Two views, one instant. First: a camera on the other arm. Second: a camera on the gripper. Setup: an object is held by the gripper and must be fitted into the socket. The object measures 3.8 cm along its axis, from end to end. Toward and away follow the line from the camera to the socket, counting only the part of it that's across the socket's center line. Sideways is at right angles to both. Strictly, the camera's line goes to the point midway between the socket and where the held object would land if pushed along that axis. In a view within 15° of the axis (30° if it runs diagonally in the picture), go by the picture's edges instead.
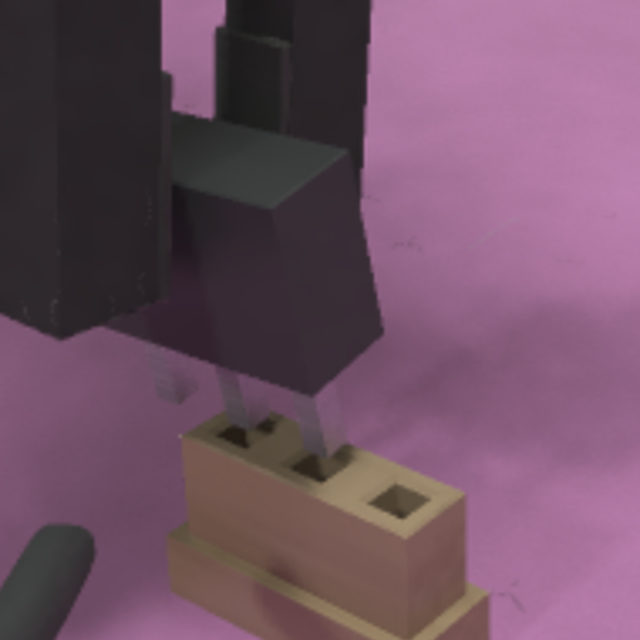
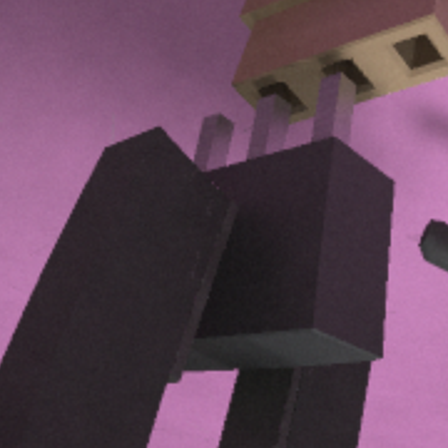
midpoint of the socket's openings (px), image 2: (344, 79)
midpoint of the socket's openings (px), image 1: (319, 461)
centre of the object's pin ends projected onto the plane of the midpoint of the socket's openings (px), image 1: (250, 426)
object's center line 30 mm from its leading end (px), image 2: (242, 297)
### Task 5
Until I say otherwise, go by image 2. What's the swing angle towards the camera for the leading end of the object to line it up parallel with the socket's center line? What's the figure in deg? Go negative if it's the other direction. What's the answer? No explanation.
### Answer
-8
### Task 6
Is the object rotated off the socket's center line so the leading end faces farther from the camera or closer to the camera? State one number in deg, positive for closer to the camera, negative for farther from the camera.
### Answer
8
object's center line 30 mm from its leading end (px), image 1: (197, 207)
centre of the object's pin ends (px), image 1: (249, 418)
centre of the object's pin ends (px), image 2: (275, 102)
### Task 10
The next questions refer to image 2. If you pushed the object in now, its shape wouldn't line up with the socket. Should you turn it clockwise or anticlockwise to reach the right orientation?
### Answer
Turn it clockwise.
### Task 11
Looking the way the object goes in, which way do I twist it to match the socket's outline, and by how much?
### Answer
Clockwise, 2°
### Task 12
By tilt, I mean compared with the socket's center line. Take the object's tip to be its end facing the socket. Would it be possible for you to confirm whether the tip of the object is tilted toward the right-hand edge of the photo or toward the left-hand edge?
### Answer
It is tilted toward the left-hand edge.
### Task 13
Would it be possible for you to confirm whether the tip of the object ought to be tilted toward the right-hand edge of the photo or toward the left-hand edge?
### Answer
It ought to be tilted toward the right-hand edge.
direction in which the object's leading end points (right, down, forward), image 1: [0.13, 0.86, 0.50]
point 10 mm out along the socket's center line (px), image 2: (330, 133)
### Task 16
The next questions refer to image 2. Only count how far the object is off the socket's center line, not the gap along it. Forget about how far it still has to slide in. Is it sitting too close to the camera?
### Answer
No
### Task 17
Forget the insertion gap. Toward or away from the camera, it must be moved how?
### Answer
Toward the camera
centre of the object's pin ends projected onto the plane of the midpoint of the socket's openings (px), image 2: (276, 97)
